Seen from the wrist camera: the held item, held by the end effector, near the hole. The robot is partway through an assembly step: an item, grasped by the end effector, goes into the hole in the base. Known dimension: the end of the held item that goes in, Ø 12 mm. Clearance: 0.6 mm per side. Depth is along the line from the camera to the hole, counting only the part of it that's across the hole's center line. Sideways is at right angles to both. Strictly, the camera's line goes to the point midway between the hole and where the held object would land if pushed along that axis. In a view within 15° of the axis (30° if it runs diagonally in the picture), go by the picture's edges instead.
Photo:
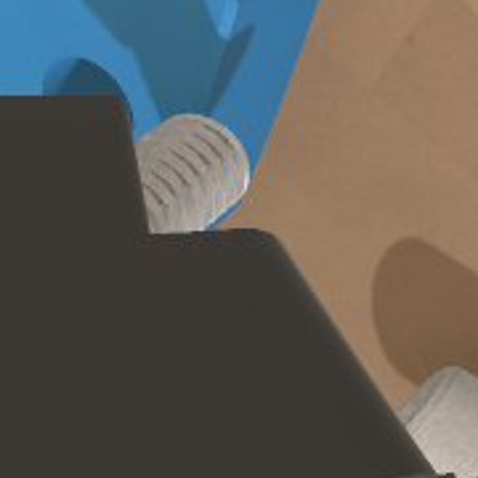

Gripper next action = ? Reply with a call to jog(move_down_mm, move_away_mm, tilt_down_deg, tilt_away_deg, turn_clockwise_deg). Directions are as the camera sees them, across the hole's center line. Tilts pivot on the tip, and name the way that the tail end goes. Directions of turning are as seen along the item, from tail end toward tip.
jog(-12.5, 11.9, 1, 2, 0)
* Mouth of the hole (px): [86, 107]
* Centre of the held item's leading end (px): [203, 159]
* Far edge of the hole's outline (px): [57, 129]
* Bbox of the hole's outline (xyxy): [42, 56, 133, 156]
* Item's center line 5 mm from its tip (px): [174, 181]
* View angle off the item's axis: 45°
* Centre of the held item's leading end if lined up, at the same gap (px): [71, 116]
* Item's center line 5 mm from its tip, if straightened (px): [174, 182]
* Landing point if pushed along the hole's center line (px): [216, 148]
